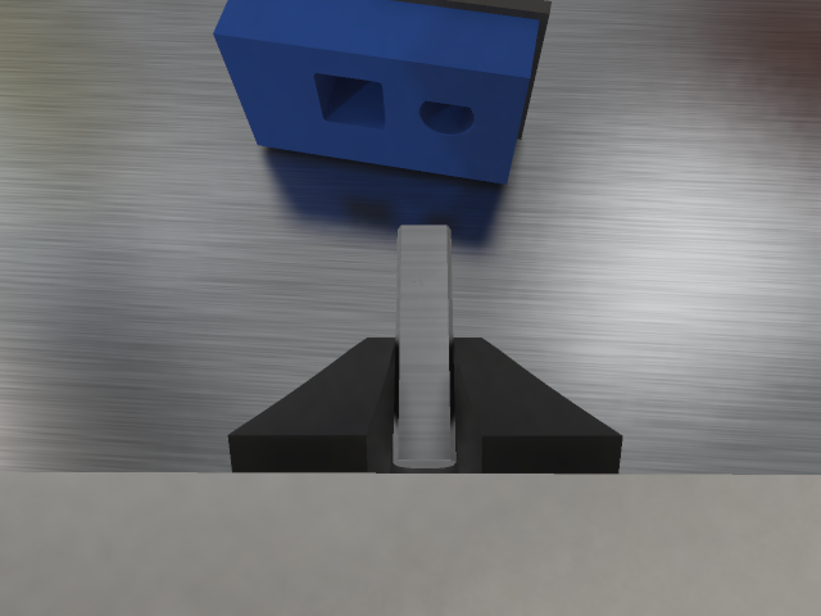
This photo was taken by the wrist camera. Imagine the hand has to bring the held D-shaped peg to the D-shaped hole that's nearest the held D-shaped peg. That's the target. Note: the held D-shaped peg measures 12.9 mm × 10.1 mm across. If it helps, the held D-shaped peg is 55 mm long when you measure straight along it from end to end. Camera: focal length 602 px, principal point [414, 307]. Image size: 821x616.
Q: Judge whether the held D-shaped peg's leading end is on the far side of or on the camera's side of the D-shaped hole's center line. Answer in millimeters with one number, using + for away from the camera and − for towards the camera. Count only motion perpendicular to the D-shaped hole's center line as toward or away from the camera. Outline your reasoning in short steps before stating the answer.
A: Tip at [424, 231], D-shaped hole at [446, 116]
Gap along the axis ≈ 36.5 mm
Pushed straight in, it lands at [450, 113]
Its miss has a component of 4.1 px towards the camera
Scale that way ≈ 2.56 px/mm
Offset = 4.1 / 2.56 = 1.6 mm
Answer: -1.6
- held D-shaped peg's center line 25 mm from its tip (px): [424, 328]
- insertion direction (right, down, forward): [0.20, -0.90, 0.38]
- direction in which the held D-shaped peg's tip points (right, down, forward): [0.01, -0.92, 0.40]
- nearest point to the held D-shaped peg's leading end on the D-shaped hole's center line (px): [420, 234]
